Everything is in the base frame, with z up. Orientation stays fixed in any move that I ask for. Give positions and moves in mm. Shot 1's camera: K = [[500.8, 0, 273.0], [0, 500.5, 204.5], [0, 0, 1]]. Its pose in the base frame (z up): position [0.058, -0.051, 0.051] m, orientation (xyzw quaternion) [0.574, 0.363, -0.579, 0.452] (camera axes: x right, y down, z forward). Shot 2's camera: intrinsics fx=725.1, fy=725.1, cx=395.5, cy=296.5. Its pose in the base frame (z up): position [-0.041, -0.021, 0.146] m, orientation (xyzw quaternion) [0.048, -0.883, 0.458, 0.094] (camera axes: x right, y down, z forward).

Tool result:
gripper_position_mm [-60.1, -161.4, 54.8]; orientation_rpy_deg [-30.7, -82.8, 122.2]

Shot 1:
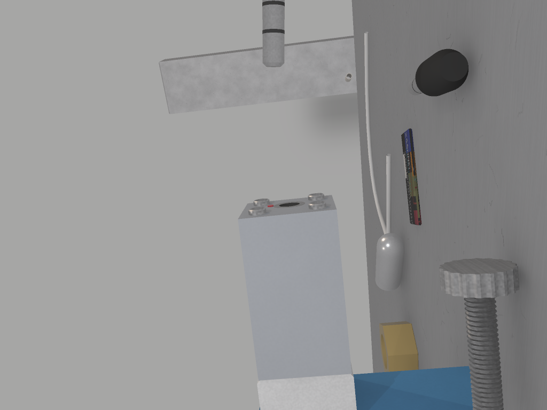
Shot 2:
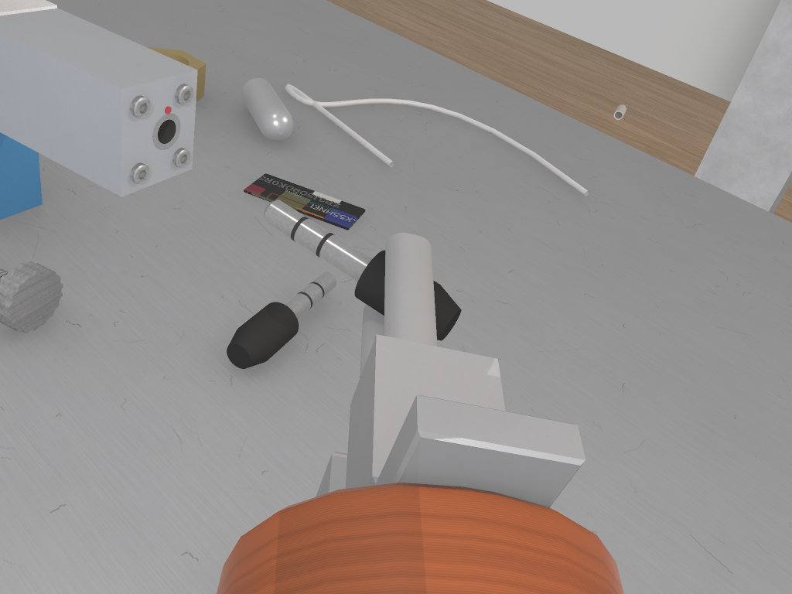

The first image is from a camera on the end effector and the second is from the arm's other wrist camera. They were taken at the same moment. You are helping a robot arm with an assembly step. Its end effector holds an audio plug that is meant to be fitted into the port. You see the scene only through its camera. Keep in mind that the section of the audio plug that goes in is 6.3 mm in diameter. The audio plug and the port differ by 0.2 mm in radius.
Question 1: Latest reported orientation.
[-30.7, -82.8, 122.2]

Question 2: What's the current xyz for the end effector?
[-60.1, -161.4, 54.8]

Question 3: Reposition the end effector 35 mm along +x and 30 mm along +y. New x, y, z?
[-25.1, -131.4, 54.8]
